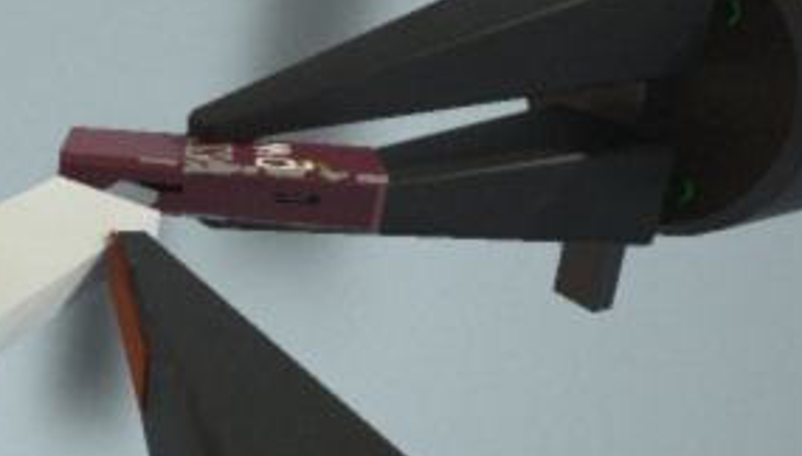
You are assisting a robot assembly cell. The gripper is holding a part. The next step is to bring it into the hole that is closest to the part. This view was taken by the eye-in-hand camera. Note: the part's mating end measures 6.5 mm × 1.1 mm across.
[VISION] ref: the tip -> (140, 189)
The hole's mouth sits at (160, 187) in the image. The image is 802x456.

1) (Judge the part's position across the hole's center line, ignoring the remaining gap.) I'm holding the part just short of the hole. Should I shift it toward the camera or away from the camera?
I should shift it away from the camera.

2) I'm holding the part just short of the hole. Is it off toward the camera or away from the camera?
It's off toward the camera.

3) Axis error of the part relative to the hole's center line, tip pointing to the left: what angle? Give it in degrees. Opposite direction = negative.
-24

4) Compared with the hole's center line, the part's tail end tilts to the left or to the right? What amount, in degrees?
24 degrees left

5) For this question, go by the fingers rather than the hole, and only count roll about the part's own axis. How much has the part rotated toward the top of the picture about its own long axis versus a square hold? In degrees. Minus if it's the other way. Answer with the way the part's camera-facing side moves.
-6

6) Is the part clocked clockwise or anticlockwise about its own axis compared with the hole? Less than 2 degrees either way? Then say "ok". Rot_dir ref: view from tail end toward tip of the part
clockwise
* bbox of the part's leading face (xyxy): [124, 181, 157, 197]
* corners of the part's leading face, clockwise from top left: (125, 181), (157, 192), (156, 197), (124, 186)
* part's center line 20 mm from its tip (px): (69, 230)
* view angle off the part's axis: 33 degrees
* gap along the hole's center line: 7.9 mm
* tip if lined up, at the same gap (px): (157, 205)
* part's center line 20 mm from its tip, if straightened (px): (128, 242)
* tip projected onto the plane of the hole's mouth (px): (144, 172)
